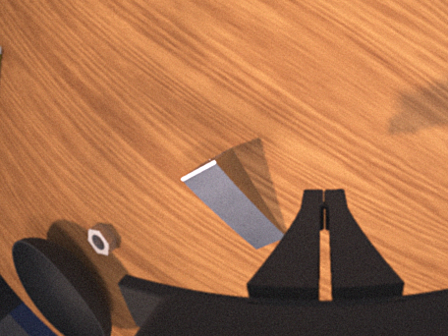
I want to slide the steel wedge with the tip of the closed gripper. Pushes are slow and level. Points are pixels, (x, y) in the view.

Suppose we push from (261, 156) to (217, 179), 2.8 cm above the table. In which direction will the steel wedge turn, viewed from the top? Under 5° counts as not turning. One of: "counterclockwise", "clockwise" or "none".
counterclockwise

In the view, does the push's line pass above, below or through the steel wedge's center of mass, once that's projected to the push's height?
Above it

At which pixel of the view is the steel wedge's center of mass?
(231, 194)

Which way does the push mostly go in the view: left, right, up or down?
left
